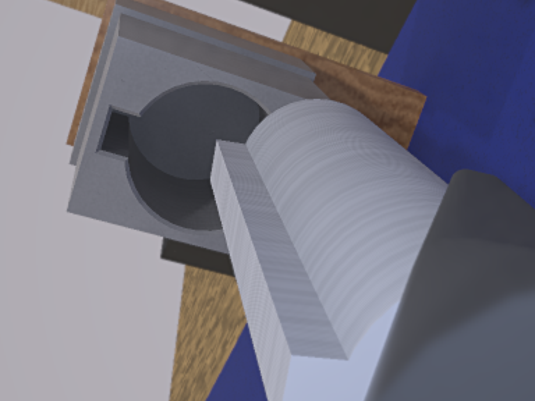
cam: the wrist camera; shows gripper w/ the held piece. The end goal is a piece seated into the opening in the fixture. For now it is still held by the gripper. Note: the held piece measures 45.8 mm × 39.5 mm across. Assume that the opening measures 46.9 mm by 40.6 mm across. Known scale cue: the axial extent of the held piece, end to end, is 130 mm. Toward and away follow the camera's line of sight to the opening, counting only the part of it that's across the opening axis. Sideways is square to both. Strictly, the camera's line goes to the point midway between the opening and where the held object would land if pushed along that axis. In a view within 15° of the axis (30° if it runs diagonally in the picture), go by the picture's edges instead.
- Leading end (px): (316, 175)
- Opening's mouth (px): (207, 160)
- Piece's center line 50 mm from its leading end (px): (356, 231)
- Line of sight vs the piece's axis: 16°
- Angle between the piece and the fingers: 16°
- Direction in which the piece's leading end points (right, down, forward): [-0.28, -0.30, 0.91]
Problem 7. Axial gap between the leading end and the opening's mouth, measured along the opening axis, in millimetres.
Unclear from nearly end-on: about 0 to 23 mm. A look from the side would settle it.
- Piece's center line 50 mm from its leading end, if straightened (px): (358, 238)
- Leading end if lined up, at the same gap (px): (213, 180)
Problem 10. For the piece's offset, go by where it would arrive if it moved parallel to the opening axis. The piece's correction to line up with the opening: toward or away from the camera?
Toward
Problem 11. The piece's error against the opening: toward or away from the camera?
Away
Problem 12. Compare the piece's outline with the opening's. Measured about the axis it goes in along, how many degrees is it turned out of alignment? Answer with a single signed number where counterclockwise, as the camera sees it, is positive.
+8 degrees
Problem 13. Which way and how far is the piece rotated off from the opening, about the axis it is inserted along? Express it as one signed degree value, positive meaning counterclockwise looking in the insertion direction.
+8°
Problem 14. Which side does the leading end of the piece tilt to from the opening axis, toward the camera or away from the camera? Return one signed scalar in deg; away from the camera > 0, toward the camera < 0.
2
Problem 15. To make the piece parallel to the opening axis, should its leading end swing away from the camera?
No
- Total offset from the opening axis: 26 mm
